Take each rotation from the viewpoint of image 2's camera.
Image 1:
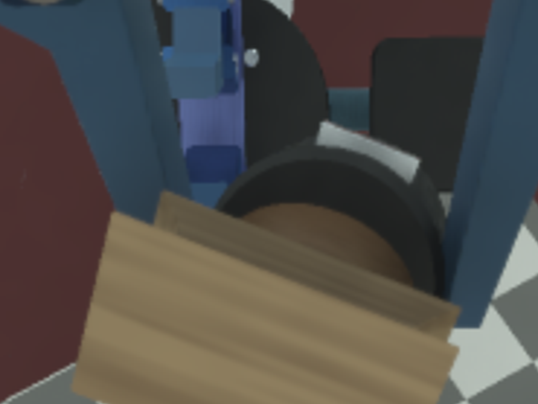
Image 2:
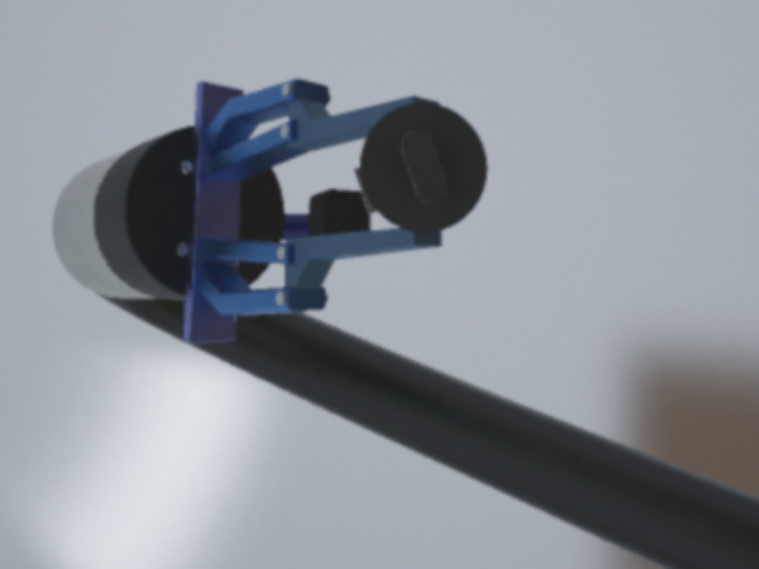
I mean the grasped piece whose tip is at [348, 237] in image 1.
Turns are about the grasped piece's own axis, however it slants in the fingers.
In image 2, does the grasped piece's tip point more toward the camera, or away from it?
toward

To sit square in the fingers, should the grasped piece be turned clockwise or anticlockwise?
clockwise
